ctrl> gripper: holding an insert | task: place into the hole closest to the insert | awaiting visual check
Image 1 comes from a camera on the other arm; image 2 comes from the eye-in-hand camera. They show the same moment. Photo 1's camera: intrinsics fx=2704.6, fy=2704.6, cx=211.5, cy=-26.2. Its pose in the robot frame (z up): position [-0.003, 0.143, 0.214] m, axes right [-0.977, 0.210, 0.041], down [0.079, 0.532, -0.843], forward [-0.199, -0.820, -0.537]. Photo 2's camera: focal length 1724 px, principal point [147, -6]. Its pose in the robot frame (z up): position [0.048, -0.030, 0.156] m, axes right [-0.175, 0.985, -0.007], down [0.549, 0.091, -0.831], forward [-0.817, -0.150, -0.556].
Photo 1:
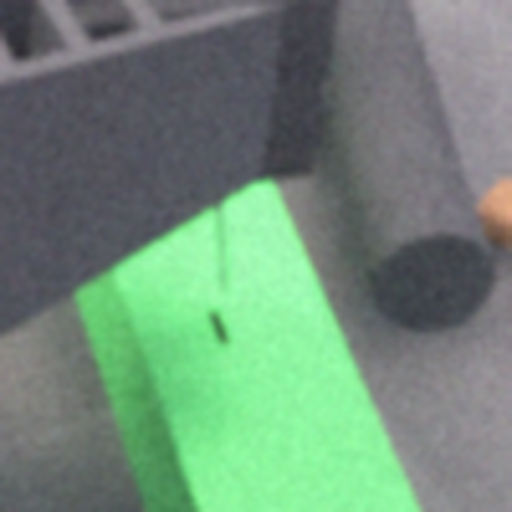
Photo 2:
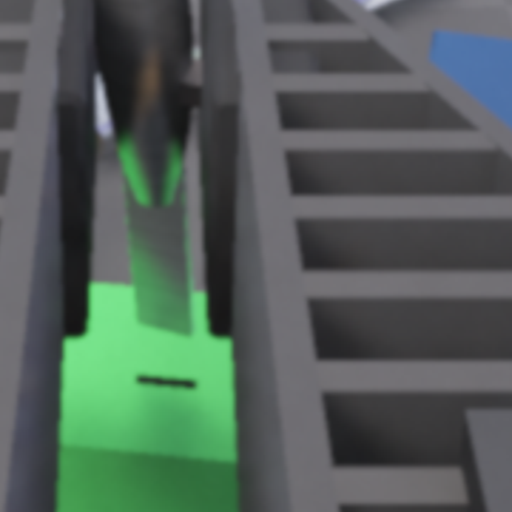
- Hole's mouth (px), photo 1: [219, 327]
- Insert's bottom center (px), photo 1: [222, 275]
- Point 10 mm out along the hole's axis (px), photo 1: [224, 243]
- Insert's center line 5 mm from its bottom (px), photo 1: [221, 231]
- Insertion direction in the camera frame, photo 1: [-0.04, 0.84, 0.54]
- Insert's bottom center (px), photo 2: [166, 327]
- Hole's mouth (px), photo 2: [166, 381]
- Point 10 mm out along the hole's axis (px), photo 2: [166, 292]
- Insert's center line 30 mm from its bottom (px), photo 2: [143, 30]
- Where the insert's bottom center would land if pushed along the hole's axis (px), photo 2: [166, 381]
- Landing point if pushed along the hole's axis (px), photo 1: [219, 327]
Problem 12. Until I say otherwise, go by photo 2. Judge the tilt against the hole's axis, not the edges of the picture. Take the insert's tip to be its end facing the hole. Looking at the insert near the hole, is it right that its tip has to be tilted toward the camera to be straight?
Yes
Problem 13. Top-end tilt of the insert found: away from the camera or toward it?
The top end is tilted 2° toward the camera.
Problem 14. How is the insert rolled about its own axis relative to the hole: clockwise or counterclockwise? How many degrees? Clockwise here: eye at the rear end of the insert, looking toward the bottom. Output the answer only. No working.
Clockwise, 14 degrees
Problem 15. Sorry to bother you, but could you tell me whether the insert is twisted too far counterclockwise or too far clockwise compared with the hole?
Clockwise
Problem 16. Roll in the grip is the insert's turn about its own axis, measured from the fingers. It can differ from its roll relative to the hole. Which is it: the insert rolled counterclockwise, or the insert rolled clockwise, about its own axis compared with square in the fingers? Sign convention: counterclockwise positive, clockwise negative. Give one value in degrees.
-22
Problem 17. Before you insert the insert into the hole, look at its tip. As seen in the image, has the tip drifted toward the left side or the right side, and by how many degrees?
The right side, 3 degrees
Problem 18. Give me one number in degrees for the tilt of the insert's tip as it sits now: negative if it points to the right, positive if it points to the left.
-3°
